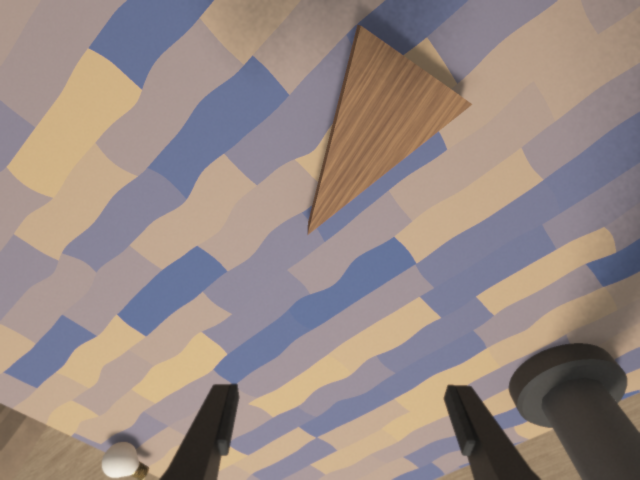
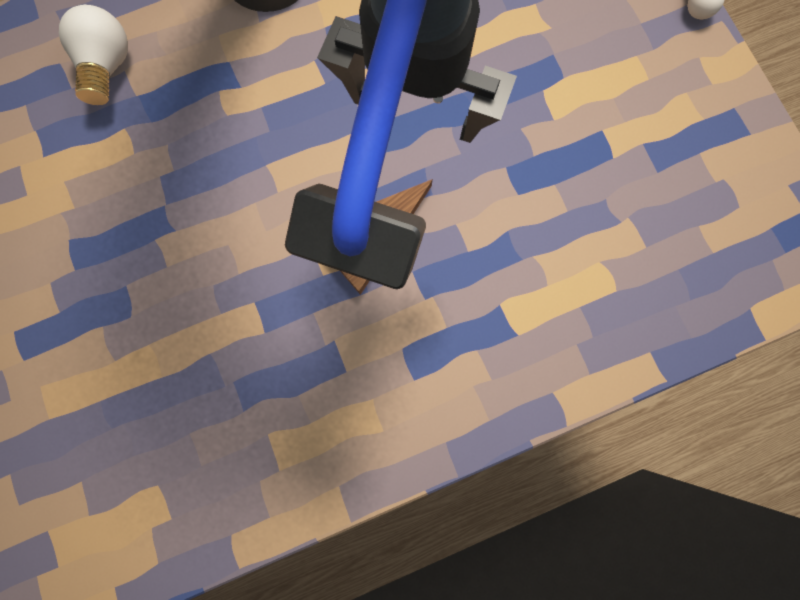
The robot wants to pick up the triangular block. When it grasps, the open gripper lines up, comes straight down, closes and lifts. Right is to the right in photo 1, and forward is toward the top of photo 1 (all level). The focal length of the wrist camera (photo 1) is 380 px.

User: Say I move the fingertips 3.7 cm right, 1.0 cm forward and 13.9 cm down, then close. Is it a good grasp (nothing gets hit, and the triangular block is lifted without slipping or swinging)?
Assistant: No

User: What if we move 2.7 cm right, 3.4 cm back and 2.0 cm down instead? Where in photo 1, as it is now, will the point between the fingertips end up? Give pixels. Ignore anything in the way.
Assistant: (407, 402)

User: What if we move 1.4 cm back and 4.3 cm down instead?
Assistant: (335, 323)

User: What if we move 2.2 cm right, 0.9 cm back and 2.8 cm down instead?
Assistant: (395, 340)

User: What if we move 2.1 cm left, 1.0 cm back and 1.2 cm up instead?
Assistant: (269, 450)
